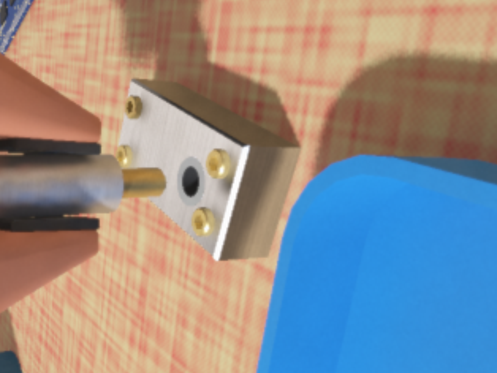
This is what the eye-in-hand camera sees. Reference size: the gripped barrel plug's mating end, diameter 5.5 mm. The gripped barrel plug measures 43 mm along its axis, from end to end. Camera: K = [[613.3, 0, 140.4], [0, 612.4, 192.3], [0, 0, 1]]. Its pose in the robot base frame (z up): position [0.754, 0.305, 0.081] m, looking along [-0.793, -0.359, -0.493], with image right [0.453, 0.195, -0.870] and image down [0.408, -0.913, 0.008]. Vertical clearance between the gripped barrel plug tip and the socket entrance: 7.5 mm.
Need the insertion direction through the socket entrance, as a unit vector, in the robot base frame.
[0.00, 0.00, -1.00]
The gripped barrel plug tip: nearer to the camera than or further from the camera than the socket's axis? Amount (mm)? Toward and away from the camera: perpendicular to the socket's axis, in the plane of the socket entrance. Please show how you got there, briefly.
Leading end at [161, 182], socket at [190, 181]
Gap along the axis ≈ 7.5 mm
Pushed straight in, it lands at [194, 182]
Its miss has a component of 3.3 px nearer to the camera
Scale that way ≈ 2.89 px/mm
Offset = 3.3 / 2.89 = 1.1 mm
Answer: nearer, 1.1 mm
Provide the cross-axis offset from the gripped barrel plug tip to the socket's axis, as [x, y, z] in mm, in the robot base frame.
[-1.1, -0.4, 0.0]
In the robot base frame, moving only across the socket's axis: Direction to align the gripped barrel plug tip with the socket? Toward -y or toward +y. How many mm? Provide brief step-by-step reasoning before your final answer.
Move toward the bottom of the picture ≈ -0.1 mm, along [0.39, -0.92, 0.00]
Move further from the camera ≈ 1.2 mm, along [-0.92, -0.39, 0.00]
y: -0.1 × -0.92 + 1.2 × -0.39 = -0.4 mm
Answer: -y, 0.4 mm
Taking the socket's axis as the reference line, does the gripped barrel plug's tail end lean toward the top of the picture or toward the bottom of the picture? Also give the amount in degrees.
down, 1 deg
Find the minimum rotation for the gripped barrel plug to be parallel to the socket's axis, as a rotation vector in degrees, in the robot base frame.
[-1, -1, 0]
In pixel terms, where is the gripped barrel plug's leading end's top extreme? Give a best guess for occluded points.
[161, 172]
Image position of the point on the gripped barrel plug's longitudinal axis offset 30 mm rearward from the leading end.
[6, 186]
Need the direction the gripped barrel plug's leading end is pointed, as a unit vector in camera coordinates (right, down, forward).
[0.87, -0.03, 0.50]
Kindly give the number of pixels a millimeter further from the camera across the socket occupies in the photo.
2.9
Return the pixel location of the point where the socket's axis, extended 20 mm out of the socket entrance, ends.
[99, 181]
